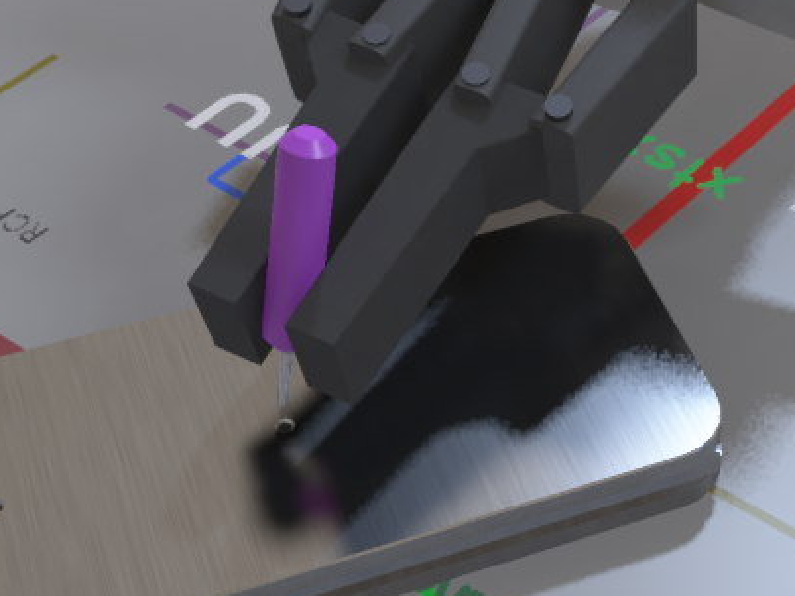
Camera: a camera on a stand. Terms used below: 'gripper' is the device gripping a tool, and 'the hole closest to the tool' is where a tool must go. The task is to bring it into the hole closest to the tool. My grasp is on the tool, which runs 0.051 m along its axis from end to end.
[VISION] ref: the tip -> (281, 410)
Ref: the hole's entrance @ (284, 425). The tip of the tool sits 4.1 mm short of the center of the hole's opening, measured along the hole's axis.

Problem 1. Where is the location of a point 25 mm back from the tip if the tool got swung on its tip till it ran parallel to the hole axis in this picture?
(254, 299)
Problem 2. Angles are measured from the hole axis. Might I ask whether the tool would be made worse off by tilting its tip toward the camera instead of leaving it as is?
Yes
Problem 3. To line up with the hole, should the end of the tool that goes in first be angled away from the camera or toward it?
away
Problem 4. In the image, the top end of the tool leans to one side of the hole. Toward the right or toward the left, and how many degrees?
Toward the right, 15°
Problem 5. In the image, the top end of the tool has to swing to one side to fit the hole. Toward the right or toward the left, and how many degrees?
Toward the left, 15°
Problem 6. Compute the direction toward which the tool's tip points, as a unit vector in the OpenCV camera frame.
[-0.24, 0.78, 0.58]
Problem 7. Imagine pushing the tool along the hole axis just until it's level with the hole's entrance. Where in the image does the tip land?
(285, 427)
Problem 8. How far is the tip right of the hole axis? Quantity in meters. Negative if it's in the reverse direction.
0.0000
